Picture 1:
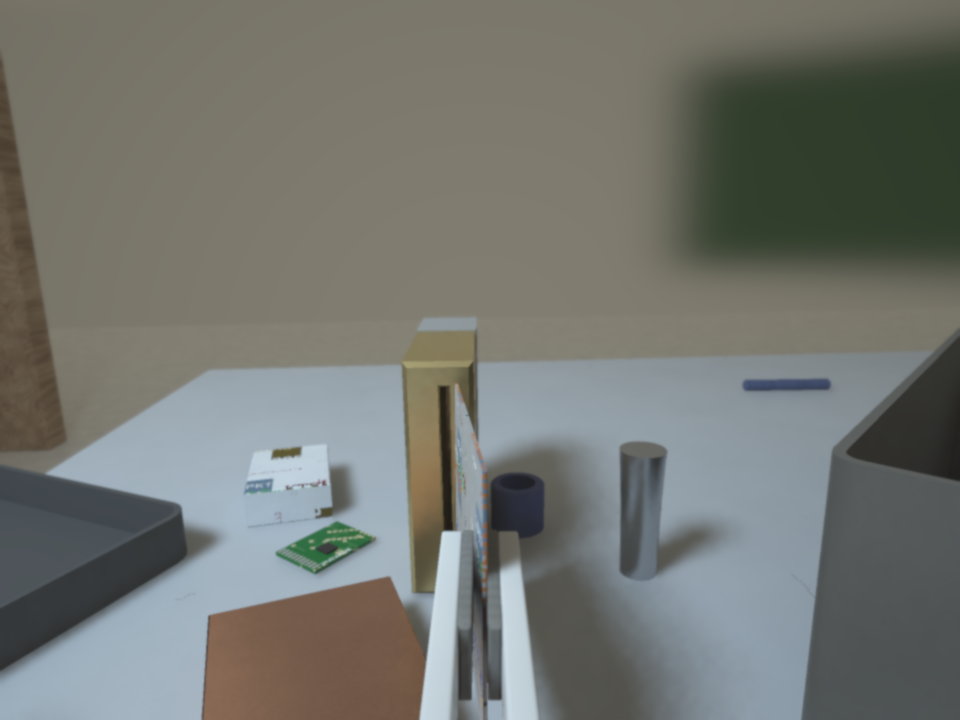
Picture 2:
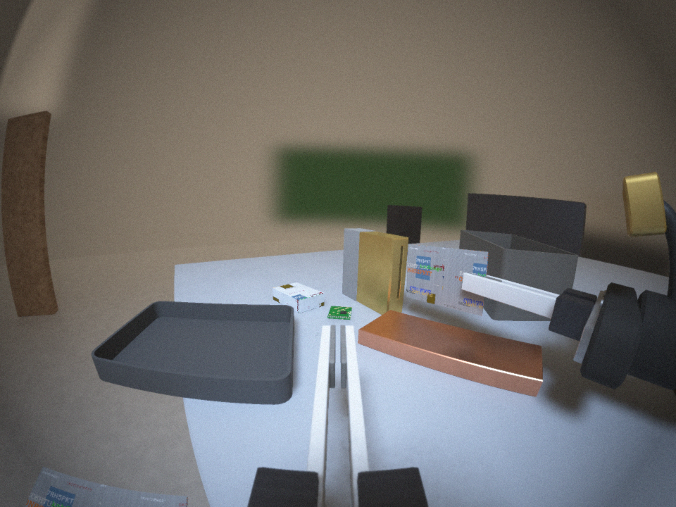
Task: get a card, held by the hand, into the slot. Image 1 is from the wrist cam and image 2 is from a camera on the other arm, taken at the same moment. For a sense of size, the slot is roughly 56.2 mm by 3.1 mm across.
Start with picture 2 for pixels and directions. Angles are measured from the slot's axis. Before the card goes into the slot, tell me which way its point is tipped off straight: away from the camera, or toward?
Toward
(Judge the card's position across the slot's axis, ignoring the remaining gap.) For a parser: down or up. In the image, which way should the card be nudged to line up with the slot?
down
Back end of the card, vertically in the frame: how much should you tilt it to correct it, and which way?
6°, down
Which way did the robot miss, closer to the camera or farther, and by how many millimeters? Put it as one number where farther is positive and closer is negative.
+2 mm
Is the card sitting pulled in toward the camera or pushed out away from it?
Pushed out away from the camera, 2 mm.
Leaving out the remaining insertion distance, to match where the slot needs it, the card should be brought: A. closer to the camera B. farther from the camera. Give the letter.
A
